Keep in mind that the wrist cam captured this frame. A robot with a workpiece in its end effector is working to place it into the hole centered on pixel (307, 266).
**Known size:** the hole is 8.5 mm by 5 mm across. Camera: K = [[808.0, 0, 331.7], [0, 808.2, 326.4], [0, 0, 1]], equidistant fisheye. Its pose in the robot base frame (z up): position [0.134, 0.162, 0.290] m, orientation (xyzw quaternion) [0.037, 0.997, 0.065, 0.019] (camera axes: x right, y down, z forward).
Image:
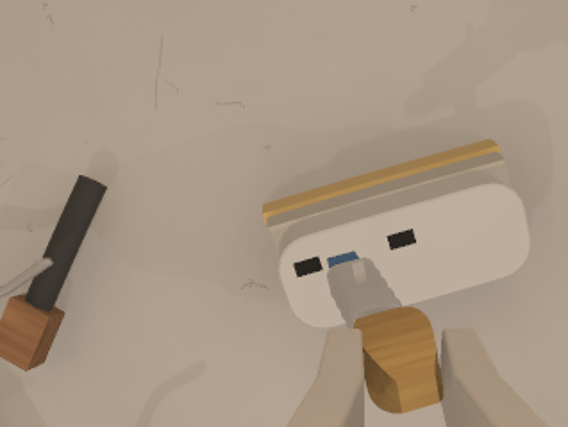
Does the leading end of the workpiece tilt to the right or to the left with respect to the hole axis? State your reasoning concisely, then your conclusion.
Leading end at (342, 261)
50 mm back along its center line: (385, 335)
If it were straight, that would be at (358, 342)
The difference has a component of 27.6 px to the right
At about 4.41 px/mm, that's 27.6 / 4.41 = 6.3 mm
Its rear end leans asin(6.3 / 50) = 7° that way, so its leading end points to the left
Final answer: left
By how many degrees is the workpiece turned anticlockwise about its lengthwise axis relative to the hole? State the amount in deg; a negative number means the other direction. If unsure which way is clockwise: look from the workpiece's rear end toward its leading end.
-4
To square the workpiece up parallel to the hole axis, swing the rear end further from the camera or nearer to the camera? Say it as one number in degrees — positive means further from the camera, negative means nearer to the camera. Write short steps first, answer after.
Leading end at (342, 261)
50 mm back along its center line: (385, 335)
If it were straight, that would be at (358, 342)
The difference has a component of 2.8 px nearer to the camera
At about 3.92 px/mm, that's 2.8 / 3.92 = 0.7 mm
Its rear end leans asin(0.7 / 50) = 1° that way, so its leading end points further from the camera
Final answer: 1
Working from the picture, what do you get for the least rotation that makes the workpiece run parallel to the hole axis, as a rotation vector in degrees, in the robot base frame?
[-1, 7, -2]
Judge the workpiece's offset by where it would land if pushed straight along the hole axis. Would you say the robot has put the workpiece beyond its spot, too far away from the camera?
No
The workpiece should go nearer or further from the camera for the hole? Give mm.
Further, 9.7 mm.
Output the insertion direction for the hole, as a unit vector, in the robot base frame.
[0.07, -0.32, -0.94]
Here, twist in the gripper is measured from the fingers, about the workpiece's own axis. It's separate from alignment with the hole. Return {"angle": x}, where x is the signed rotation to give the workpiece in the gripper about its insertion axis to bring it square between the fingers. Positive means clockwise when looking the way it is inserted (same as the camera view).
{"angle": 12}
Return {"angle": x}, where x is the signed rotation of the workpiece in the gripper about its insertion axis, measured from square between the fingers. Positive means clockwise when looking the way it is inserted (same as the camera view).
{"angle": -12}
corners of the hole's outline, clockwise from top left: (292, 263), (318, 255), (323, 270), (297, 277)
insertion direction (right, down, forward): [-0.06, -0.44, 0.90]
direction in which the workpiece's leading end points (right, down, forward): [-0.18, -0.41, 0.90]
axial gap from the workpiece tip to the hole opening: 24.1 mm
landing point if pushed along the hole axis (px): (336, 233)
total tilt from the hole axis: 7°
